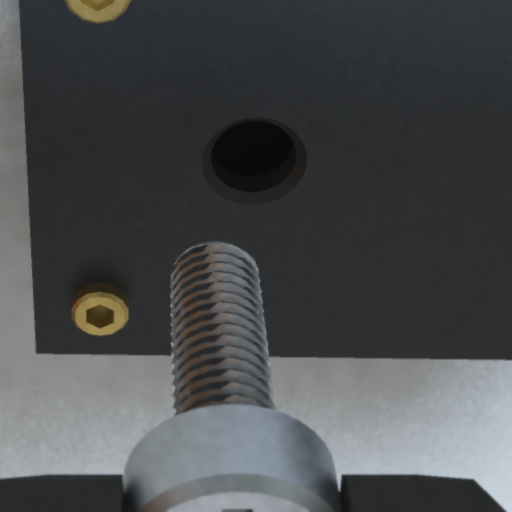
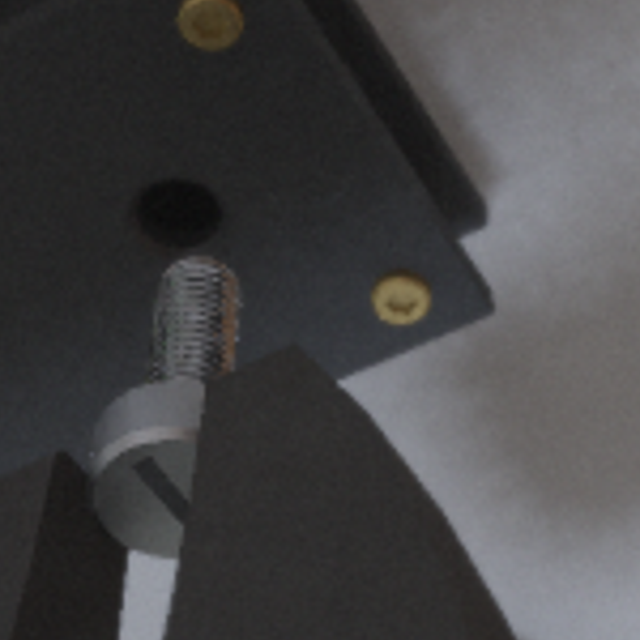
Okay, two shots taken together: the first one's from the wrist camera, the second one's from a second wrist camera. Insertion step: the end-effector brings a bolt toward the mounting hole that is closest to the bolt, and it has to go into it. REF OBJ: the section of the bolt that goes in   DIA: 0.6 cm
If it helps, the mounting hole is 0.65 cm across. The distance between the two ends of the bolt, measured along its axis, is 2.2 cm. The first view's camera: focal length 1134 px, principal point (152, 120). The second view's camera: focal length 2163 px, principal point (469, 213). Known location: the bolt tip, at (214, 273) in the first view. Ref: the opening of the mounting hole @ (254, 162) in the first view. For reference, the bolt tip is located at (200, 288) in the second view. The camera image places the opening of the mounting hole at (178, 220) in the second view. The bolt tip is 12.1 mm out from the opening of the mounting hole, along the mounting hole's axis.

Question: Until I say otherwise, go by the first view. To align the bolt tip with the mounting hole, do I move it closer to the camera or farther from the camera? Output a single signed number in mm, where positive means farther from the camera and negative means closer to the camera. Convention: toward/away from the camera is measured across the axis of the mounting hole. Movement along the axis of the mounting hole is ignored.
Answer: 0
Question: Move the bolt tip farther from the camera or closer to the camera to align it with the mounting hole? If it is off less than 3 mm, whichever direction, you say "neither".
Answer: neither
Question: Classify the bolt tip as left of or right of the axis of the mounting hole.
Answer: Left
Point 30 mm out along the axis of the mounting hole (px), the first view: (297, 477)
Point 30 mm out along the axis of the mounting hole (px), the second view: (141, 482)
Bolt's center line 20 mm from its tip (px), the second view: (177, 474)
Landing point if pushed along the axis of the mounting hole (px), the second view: (211, 193)
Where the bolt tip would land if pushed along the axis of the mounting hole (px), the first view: (206, 171)
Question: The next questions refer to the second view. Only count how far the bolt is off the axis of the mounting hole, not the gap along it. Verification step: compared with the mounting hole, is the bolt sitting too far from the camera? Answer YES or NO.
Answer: NO
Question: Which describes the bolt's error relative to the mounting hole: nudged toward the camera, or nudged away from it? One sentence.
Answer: It's nudged toward the camera.
